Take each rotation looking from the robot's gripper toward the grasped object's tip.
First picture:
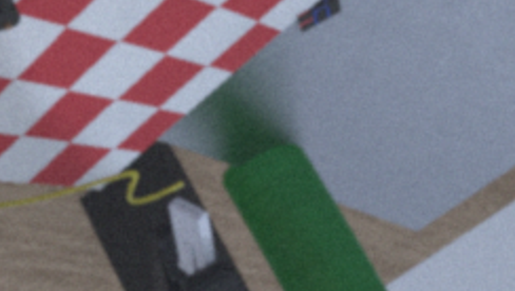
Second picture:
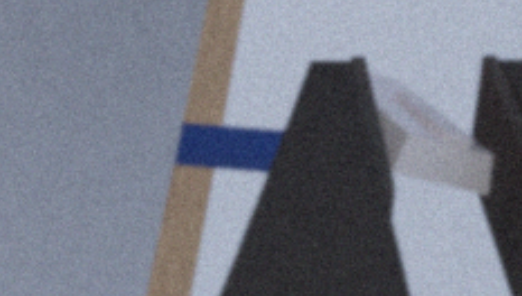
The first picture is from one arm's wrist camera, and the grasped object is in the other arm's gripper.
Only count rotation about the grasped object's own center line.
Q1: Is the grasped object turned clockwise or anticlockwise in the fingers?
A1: clockwise
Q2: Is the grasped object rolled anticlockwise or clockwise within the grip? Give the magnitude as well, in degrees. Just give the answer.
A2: clockwise, 21.2°
